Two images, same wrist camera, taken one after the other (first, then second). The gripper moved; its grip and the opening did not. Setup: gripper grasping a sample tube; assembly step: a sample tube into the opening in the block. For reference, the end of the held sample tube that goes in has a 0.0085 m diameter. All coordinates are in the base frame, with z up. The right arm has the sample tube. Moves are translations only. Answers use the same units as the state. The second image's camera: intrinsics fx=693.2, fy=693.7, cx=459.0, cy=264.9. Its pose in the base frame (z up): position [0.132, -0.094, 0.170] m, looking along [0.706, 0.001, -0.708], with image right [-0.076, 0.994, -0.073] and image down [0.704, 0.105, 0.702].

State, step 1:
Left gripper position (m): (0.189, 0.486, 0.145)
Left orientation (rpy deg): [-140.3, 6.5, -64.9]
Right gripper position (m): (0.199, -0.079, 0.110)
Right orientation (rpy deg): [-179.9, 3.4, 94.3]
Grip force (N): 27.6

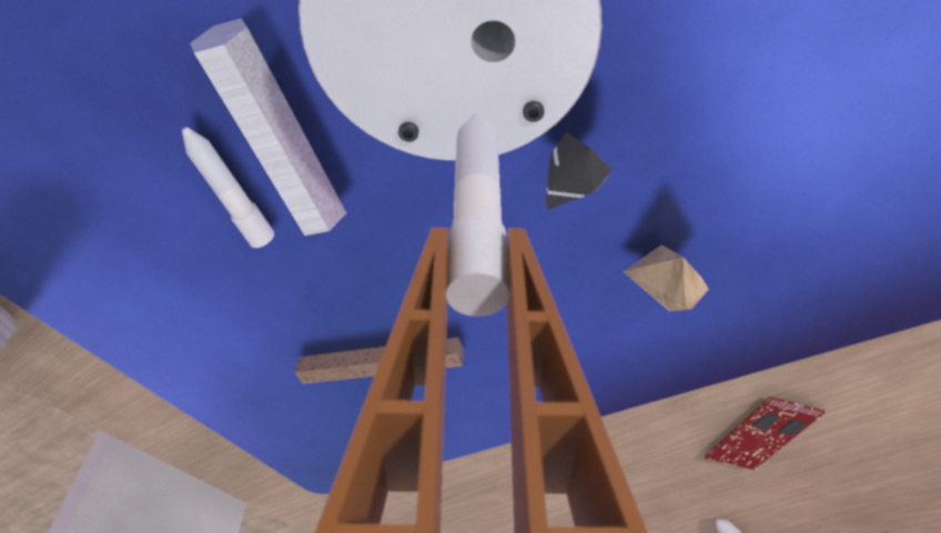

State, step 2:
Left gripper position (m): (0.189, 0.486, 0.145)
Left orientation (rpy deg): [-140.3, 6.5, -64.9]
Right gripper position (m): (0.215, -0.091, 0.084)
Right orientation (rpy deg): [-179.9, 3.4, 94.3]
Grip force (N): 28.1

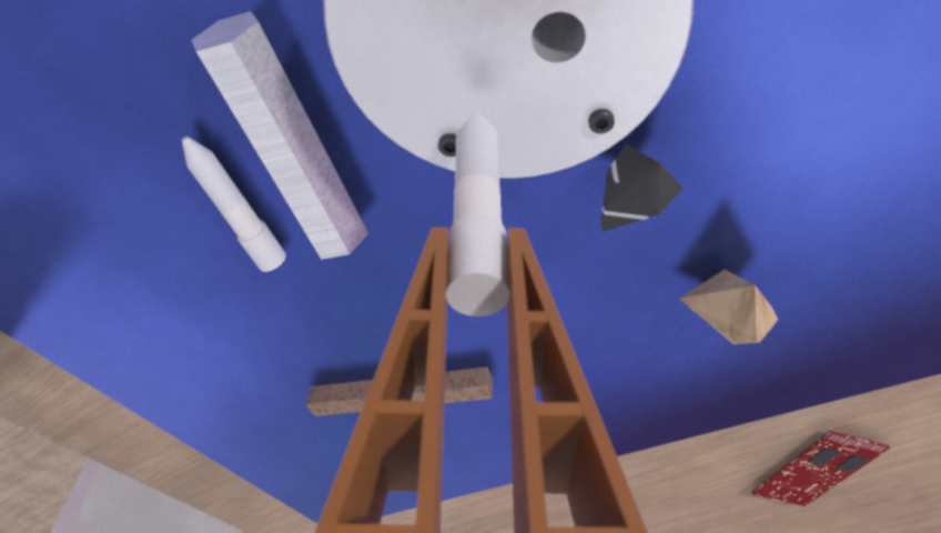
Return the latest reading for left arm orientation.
[-140.3, 6.5, -64.9]

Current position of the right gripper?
(0.215, -0.091, 0.084)
